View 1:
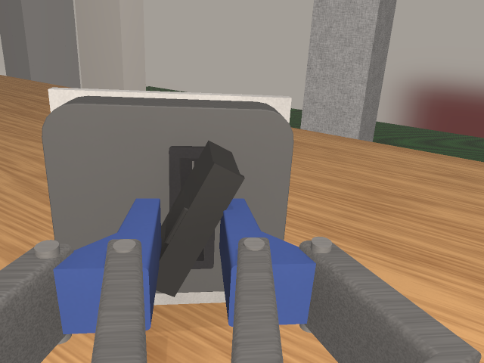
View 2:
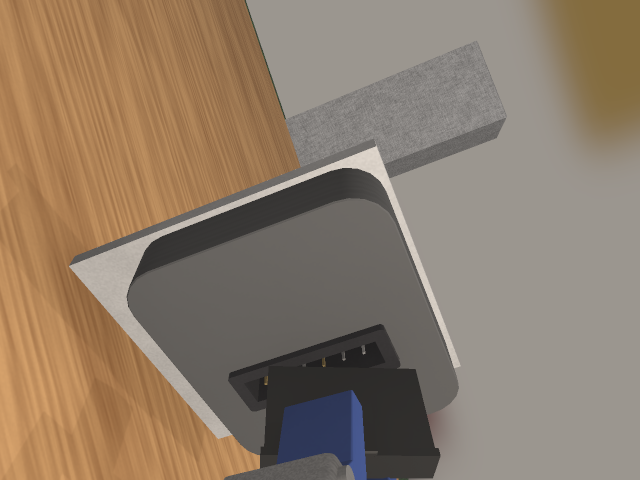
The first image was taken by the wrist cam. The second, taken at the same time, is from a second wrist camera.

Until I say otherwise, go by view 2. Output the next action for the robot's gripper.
Roll the gripped object 26.8 degrees anticlockwise, as seen from its tail end. Move the gripped object 7 mm to the left and 3 mm away from the viewer. Then slide it straight in.
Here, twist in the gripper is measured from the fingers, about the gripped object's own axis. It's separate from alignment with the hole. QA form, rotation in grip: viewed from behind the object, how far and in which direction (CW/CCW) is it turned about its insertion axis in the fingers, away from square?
26.8° CW
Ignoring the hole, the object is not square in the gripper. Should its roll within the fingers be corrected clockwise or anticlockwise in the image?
Anticlockwise
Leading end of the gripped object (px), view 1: (191, 196)
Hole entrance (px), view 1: (192, 212)
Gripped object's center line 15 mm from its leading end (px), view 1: (192, 216)
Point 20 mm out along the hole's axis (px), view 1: (192, 240)
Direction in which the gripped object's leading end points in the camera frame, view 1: [-0.14, -0.35, 0.93]
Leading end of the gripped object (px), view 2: (341, 377)
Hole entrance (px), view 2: (314, 373)
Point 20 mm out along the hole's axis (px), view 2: (315, 435)
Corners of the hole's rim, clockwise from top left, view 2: (243, 383), (375, 341), (385, 362), (257, 402)
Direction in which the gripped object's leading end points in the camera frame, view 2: [-0.04, -0.56, 0.83]
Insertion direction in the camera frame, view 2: [-0.04, -0.55, 0.84]
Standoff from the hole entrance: 5 mm
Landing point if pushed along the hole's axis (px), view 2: (340, 363)
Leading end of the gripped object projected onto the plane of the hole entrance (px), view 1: (191, 191)
